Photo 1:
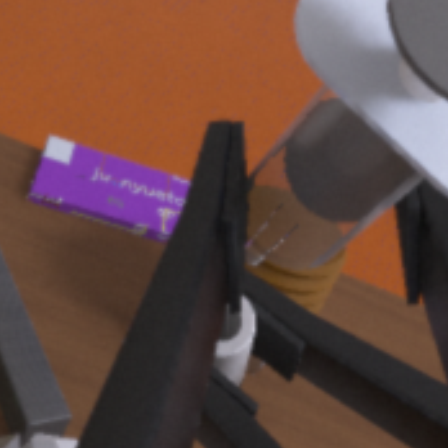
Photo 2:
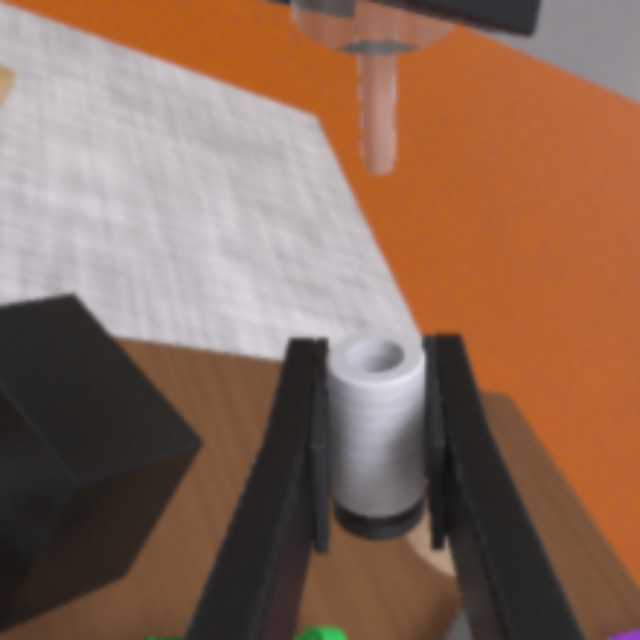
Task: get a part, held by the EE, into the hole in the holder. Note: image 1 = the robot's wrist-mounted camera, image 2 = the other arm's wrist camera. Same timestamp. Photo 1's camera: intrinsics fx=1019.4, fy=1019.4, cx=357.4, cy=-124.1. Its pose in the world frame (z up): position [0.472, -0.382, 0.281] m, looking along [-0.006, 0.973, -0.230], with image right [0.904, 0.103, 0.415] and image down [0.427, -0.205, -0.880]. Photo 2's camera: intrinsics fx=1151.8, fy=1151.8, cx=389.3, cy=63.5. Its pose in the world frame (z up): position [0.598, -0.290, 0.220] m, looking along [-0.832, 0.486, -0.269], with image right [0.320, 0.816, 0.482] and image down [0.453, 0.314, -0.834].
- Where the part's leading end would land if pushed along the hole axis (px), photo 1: [236, 327]
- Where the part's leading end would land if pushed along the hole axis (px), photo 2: [382, 367]
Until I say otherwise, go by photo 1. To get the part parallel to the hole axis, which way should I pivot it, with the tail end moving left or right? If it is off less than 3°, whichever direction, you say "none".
Left
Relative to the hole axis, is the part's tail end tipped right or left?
Right
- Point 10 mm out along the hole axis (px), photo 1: [226, 298]
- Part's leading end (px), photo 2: [378, 165]
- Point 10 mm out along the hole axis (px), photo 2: [374, 291]
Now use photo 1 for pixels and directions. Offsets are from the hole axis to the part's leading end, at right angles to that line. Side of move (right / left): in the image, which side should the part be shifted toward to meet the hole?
Left
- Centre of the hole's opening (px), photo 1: [222, 321]
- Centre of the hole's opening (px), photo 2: [375, 355]
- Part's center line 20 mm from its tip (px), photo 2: [376, 32]
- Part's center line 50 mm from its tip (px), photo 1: [355, 147]
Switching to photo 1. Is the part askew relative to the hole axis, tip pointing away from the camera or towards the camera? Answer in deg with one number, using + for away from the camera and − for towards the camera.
7.4
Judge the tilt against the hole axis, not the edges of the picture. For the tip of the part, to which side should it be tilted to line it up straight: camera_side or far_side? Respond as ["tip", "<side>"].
["tip", "camera_side"]
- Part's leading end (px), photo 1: [251, 254]
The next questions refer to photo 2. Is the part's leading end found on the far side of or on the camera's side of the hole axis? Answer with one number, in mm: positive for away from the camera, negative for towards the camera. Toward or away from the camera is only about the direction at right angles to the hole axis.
-3
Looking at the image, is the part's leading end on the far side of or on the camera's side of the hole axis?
Camera's side
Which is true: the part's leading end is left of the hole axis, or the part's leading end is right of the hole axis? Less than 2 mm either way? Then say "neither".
neither
